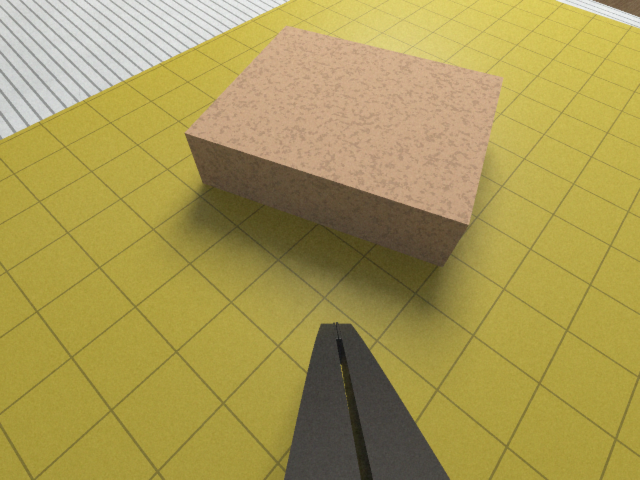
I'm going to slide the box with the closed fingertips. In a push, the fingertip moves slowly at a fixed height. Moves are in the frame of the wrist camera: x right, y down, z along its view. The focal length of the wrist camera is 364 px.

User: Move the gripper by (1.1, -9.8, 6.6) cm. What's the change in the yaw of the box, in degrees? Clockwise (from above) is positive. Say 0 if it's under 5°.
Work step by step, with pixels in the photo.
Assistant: The push goes from (335, 334) to (349, 137).
In the photo, it goes mostly up.
The center of mass is at (353, 130). Projected to the push's height, it's at (352, 136).
The push's line passes through the center of mass.
Pushing up, through the center of mass, slides it with almost no turn.
Answer: 0

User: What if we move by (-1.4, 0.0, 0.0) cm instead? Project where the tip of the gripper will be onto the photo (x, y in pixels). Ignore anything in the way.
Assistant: (300, 334)
